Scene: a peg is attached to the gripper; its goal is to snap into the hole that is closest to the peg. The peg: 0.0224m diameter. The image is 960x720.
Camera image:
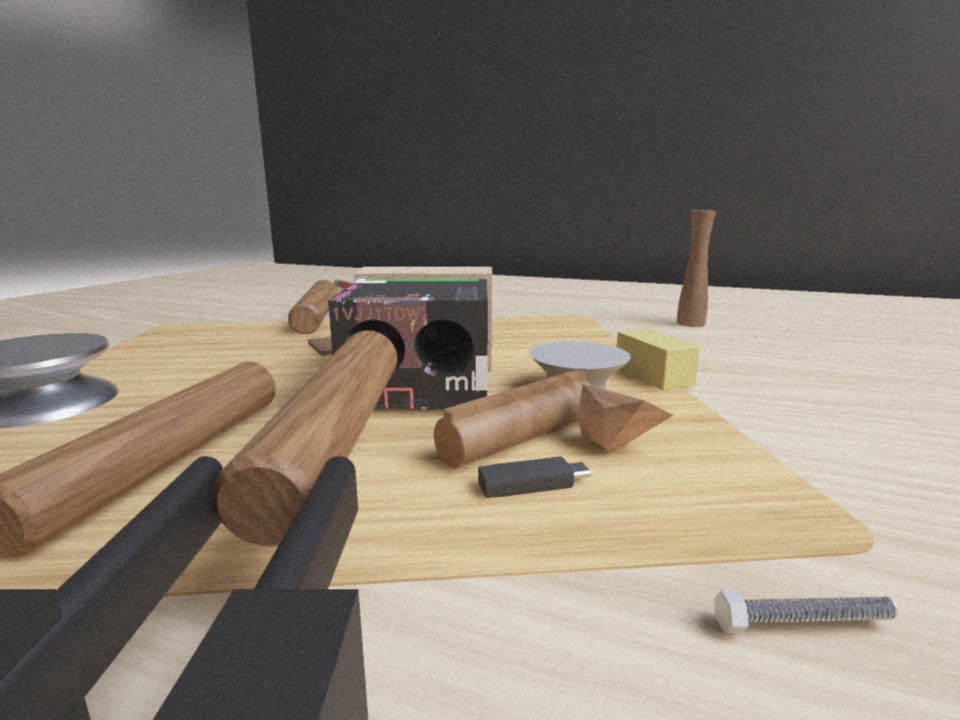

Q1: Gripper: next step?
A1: It's lined up and straight, so push it straight in.
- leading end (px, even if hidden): (370, 356)
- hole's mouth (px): (375, 349)
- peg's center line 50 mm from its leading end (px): (339, 399)
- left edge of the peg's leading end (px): (348, 356)
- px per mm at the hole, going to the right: 2.3
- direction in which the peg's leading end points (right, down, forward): [0.01, -0.28, 0.96]
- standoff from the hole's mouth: 11.1 mm
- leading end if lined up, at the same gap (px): (370, 356)
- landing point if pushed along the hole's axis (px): (375, 349)
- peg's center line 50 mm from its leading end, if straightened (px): (340, 399)
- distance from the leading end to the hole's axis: 0.1 mm
